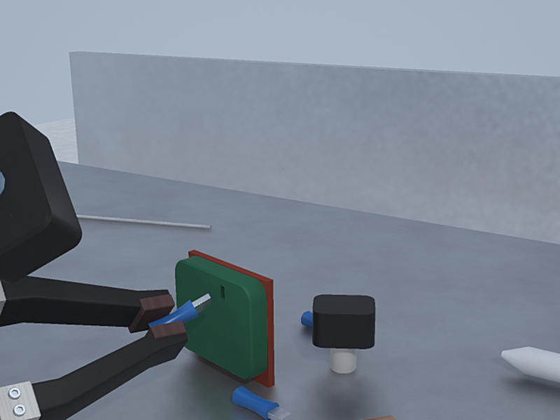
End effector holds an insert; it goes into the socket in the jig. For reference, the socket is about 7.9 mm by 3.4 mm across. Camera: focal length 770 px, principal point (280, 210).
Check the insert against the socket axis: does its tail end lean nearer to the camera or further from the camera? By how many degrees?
further, 31 degrees

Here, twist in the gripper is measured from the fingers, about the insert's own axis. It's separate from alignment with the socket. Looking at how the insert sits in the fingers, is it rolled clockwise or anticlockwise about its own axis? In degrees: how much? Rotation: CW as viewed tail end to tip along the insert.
Unclear from this view: probably between 16 degrees clockwise and 13 degrees anticlockwise. A closer look or another angle would help.

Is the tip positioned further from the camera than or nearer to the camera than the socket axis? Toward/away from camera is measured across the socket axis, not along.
nearer

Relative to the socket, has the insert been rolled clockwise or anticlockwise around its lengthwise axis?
clockwise

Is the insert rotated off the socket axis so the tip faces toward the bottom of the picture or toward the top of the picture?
up

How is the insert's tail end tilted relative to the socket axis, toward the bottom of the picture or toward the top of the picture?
down

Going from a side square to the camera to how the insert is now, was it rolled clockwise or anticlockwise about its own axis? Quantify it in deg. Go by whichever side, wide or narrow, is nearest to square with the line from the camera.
Unclear from this view: somewhere between 9 degrees anticlockwise and 38 degrees anticlockwise. A closer look or another angle would help.
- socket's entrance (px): (222, 292)
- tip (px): (210, 298)
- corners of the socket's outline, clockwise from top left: (220, 285), (224, 286), (224, 300), (220, 298)
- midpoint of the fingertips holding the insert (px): (171, 324)
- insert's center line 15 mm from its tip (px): (186, 312)
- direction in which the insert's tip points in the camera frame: [0.86, -0.48, 0.19]
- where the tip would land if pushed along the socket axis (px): (226, 293)
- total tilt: 32 degrees
